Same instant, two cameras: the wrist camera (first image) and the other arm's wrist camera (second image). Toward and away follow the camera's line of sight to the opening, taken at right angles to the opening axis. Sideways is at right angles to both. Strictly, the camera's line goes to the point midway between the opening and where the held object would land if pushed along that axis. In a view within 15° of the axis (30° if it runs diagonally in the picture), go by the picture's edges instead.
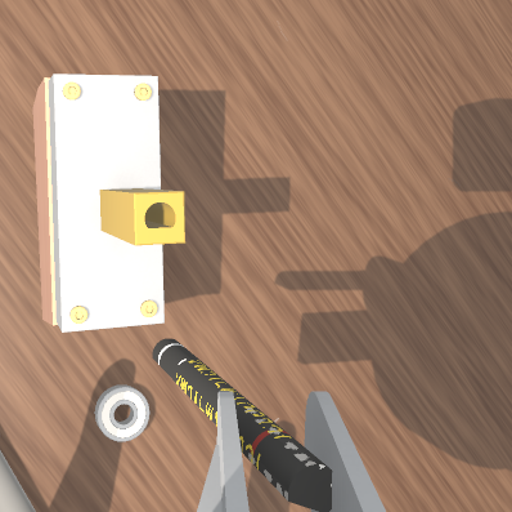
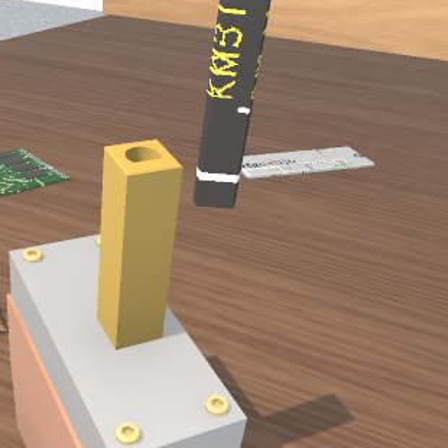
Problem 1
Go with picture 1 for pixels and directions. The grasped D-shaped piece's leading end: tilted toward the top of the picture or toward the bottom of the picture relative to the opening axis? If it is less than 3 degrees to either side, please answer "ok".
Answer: ok
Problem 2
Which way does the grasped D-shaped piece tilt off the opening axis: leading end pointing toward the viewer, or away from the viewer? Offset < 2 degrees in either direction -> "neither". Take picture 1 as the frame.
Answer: neither
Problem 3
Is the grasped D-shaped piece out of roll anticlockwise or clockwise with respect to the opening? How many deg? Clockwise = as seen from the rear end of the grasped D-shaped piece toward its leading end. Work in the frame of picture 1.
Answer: 25 degrees clockwise
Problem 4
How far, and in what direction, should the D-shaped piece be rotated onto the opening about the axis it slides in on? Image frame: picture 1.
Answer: 25 degrees counterclockwise
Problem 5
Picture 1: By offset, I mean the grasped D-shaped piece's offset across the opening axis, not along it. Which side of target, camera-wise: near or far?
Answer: Far.
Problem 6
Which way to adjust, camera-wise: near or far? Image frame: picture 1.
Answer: Near.
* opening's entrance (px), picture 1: [160, 218]
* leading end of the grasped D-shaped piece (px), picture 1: [167, 354]
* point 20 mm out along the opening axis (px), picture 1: [182, 223]
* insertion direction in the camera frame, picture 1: [-0.30, -0.03, 0.95]
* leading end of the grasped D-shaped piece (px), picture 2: [213, 201]
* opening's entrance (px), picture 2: [143, 155]
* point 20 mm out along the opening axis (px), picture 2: [150, 69]
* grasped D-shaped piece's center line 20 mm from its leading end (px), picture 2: [229, 99]
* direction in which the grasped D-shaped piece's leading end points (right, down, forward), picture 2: [-0.10, 0.79, 0.61]
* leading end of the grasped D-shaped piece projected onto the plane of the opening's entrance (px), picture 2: [208, 236]
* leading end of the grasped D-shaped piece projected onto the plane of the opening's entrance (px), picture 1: [159, 346]
